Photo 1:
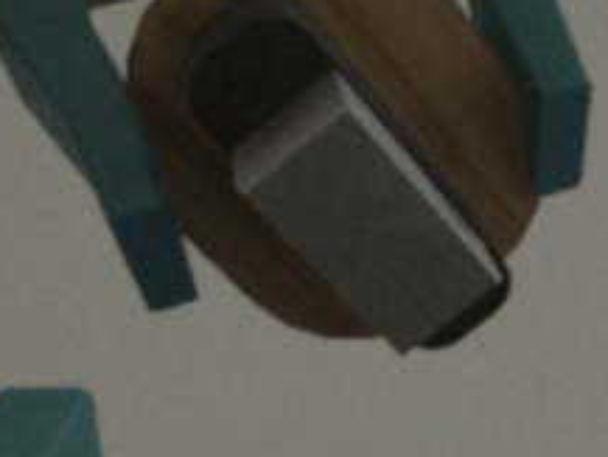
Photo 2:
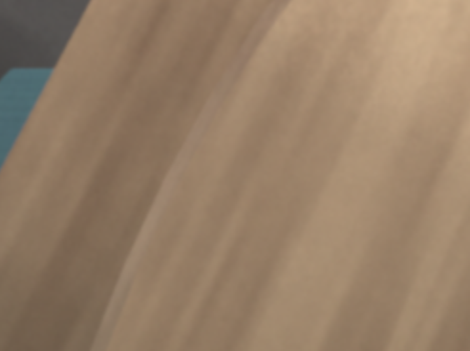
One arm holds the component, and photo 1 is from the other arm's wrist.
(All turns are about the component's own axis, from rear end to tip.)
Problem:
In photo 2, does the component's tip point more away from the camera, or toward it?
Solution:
away

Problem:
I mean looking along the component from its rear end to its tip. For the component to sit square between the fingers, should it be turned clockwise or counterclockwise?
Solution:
counterclockwise

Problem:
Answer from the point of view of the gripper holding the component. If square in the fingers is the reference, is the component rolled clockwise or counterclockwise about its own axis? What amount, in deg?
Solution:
26° clockwise
